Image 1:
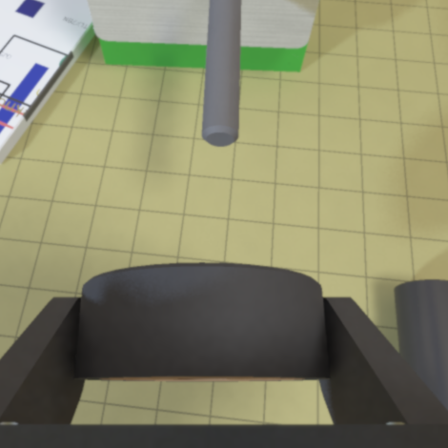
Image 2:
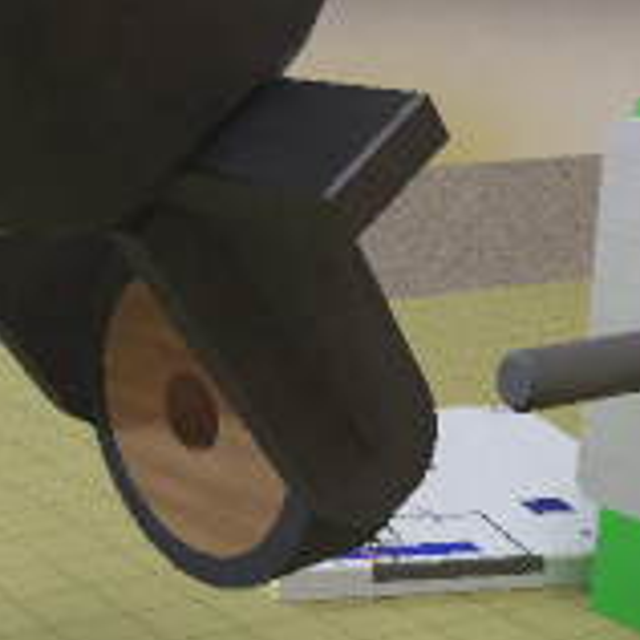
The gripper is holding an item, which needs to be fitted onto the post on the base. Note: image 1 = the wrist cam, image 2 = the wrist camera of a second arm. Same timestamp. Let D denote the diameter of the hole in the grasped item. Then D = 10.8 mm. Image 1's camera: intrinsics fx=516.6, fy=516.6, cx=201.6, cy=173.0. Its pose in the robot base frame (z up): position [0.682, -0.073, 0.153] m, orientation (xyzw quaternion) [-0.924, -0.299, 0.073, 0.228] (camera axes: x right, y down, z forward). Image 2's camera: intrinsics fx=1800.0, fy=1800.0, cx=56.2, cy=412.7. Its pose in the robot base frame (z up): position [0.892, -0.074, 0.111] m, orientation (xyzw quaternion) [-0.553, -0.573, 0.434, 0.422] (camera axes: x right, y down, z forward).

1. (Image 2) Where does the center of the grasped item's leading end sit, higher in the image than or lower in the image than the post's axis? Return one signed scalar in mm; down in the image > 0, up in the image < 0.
-4.9

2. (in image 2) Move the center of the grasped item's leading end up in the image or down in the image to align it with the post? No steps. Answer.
down

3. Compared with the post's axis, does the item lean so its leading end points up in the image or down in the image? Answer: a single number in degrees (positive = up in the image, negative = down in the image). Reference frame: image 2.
+5

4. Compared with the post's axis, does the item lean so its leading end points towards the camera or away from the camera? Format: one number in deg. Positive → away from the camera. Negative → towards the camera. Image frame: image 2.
+1

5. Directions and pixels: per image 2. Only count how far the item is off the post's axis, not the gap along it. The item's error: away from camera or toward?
Away from the camera.
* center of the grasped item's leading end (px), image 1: (202, 288)
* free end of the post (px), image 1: (220, 139)
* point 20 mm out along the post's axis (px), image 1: (216, 218)
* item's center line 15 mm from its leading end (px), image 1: (202, 370)
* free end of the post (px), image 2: (512, 383)
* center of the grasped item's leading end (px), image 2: (292, 382)
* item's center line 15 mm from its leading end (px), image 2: (201, 409)
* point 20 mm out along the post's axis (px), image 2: (402, 402)
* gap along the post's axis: 36.8 mm
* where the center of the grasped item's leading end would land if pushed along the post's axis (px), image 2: (502, 349)
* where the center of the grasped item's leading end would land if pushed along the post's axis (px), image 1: (210, 129)

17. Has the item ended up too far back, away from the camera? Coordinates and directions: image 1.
No
